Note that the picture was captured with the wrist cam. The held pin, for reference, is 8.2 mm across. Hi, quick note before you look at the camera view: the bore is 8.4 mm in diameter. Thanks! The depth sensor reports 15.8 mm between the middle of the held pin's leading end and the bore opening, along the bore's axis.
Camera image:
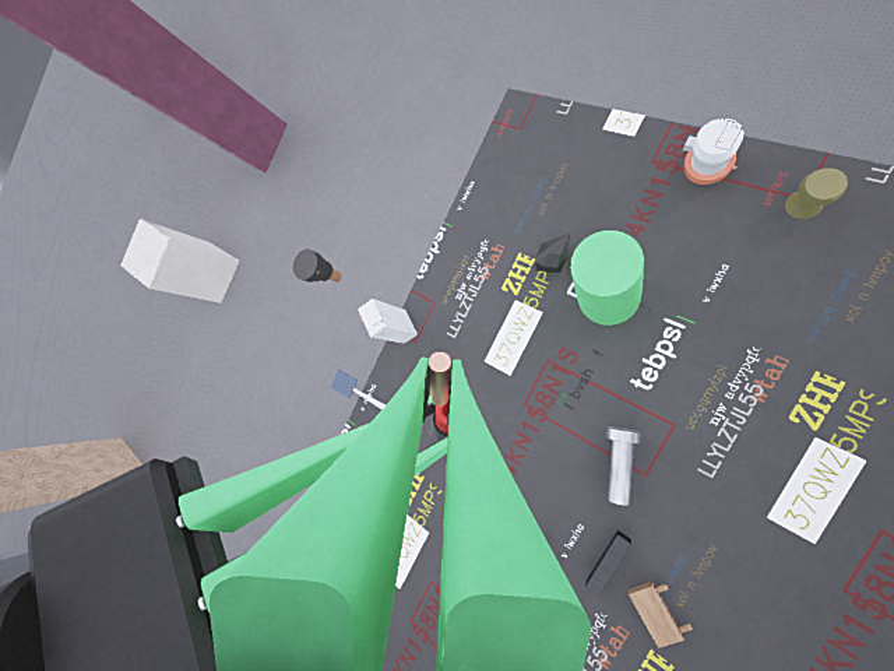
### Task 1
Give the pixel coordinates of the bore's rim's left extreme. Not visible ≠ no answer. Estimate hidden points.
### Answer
(442, 409)
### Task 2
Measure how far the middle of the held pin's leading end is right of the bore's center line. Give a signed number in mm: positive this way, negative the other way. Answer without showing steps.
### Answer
-5.9
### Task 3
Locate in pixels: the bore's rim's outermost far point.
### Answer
(451, 401)
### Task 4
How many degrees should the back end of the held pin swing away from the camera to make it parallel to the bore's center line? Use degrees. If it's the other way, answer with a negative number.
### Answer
0
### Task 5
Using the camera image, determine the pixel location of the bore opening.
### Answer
(450, 409)
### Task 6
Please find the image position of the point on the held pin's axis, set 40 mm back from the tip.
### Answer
(439, 364)
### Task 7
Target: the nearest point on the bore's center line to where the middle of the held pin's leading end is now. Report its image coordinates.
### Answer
(451, 400)
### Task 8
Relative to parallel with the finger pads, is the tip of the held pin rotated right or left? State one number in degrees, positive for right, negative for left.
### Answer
0
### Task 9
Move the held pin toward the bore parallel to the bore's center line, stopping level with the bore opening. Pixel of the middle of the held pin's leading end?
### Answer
(439, 407)
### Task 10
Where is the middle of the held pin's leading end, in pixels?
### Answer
(439, 397)
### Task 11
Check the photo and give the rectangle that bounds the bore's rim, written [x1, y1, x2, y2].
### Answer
[442, 401, 458, 417]
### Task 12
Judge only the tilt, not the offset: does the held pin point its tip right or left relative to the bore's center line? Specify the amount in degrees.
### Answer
0 degrees
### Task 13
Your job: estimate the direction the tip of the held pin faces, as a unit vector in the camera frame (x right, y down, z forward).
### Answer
[-0.02, 0.46, 0.89]
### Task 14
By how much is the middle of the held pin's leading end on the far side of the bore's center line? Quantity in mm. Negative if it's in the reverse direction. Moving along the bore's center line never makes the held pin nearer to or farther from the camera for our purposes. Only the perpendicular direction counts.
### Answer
0.6
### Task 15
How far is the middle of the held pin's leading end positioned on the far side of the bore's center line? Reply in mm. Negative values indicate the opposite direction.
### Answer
0.6
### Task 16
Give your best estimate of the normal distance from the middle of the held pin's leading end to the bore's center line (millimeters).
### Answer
5.9 mm
